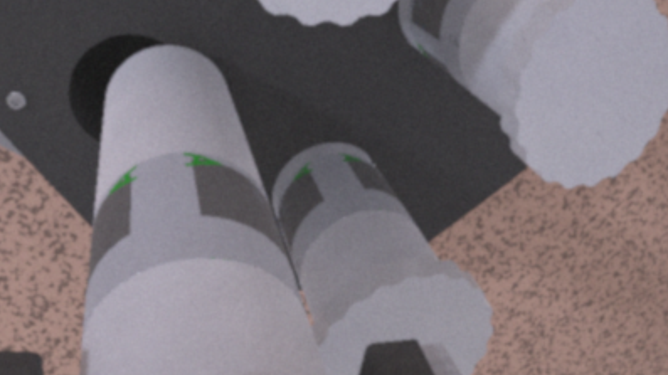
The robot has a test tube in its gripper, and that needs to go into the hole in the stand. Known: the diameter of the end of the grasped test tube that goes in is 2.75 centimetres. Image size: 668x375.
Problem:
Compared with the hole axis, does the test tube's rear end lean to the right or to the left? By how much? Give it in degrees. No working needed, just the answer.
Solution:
0°

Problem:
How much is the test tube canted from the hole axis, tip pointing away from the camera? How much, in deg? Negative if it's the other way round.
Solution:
-1

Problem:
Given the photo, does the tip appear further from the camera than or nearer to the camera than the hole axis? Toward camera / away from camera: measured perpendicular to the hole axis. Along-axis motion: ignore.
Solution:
further
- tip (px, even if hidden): [167, 103]
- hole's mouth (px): [130, 93]
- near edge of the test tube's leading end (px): [165, 50]
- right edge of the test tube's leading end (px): [222, 100]
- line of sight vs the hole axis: 20°
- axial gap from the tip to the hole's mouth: 3.0 mm
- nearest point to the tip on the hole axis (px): [130, 98]
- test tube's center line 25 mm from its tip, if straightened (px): [172, 150]
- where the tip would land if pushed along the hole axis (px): [166, 98]
